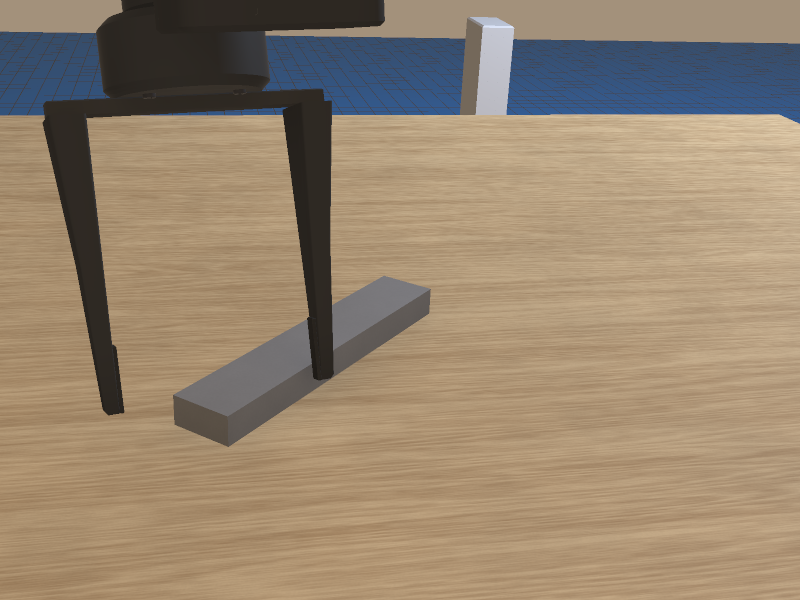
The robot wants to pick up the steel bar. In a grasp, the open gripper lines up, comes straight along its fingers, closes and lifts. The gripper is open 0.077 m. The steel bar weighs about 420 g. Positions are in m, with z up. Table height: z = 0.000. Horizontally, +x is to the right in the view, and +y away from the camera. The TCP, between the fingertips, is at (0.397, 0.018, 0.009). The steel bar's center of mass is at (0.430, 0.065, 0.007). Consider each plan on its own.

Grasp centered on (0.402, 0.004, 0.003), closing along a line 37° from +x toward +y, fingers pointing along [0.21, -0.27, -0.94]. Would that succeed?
No

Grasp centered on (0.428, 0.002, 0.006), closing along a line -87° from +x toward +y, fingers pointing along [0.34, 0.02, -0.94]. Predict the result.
A finger hits the steel bar on the way in.

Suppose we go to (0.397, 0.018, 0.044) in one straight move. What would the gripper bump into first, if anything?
Nothing

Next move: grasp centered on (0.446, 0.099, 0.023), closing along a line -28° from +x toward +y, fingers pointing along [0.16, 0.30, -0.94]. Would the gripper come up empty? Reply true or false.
true

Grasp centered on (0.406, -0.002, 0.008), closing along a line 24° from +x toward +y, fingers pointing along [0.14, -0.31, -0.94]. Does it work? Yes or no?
No

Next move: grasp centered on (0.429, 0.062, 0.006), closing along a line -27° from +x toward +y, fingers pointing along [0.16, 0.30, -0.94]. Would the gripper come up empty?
No

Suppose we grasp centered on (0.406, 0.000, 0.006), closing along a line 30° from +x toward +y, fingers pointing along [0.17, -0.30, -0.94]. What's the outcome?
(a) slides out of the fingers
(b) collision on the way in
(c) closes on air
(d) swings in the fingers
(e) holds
a

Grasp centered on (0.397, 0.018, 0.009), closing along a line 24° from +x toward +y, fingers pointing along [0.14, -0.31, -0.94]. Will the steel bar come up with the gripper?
No.

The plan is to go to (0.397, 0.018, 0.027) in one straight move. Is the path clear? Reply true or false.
true

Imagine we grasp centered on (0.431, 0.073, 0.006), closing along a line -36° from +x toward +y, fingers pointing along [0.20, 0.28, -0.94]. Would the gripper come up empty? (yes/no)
no

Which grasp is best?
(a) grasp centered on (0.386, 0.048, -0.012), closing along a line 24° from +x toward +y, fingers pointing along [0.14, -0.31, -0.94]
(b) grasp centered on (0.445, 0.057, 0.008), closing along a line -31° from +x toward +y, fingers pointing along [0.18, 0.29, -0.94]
(b)

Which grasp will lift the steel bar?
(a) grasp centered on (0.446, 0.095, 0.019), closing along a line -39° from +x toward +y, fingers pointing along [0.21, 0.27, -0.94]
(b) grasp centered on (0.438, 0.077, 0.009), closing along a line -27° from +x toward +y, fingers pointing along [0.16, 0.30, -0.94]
(b)

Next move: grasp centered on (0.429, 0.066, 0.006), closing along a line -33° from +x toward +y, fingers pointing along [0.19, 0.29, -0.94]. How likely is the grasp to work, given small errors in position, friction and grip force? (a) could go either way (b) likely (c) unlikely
b
